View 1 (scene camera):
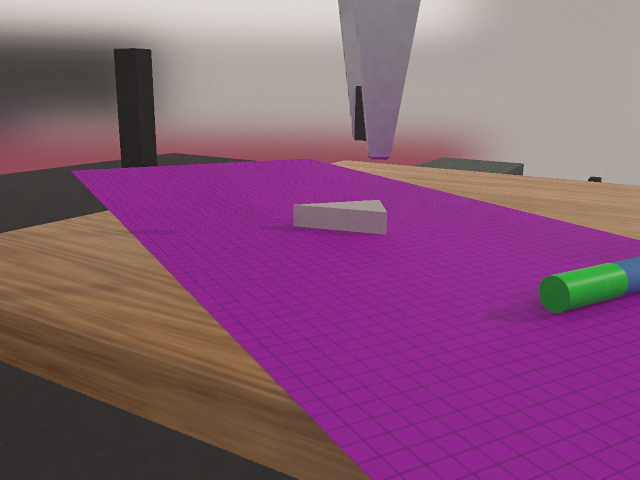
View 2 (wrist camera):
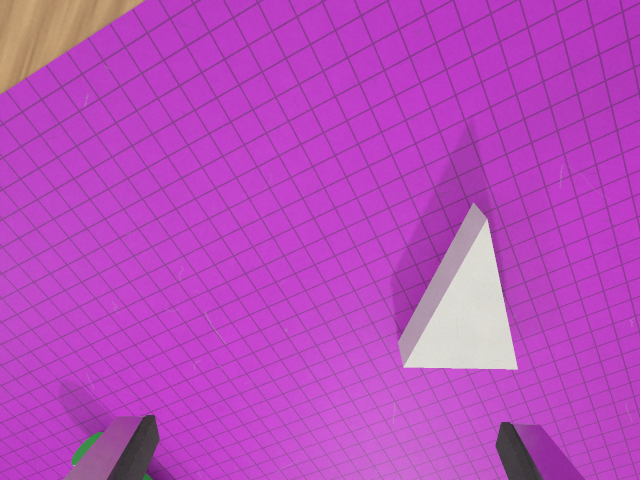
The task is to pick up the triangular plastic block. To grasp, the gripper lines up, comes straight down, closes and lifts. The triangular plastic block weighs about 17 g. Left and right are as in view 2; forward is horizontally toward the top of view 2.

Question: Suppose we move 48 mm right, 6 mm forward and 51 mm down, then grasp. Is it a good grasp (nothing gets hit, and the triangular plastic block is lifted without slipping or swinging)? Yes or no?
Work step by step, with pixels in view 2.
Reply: Open fingertips: (334, 306) and (585, 309)
Their height above the table: 8 mm
Way in: clear.
The fingers overlap it by 7 mm from their tips.
Width at the pads: 29 mm
Once gripped, the pads press on it about 20° from head-on.
Weight: about 17 g
Center of mass: (462, 311), 2 mm horizontally from the middle of where it's gripped
The pads can hold that.
Answer: Yes
